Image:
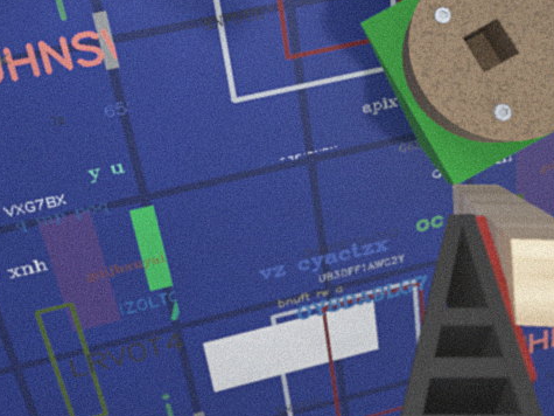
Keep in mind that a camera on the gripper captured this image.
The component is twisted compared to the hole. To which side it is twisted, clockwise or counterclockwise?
Clockwise
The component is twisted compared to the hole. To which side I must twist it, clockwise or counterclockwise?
Counterclockwise
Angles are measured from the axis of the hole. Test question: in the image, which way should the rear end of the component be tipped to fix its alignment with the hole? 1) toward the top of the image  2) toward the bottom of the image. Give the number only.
1
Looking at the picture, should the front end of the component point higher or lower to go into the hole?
lower
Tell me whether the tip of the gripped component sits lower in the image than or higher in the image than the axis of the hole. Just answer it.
Lower
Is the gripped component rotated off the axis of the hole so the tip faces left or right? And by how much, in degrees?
Right, 3°
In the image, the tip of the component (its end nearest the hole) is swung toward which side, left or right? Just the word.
right
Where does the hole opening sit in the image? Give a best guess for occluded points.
[490, 44]
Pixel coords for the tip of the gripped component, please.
[476, 207]
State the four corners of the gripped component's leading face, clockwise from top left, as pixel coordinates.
[452, 184], [498, 184], [500, 230], [454, 229]
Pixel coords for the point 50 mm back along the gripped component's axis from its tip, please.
[521, 250]
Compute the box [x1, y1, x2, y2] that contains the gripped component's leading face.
[452, 184, 500, 230]
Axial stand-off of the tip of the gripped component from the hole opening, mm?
Unclear from nearly end-on: roughly 20 to 41 mm. A side view would settle it.
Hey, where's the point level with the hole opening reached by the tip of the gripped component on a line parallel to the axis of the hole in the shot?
[454, 198]
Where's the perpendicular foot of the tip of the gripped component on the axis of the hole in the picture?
[518, 22]
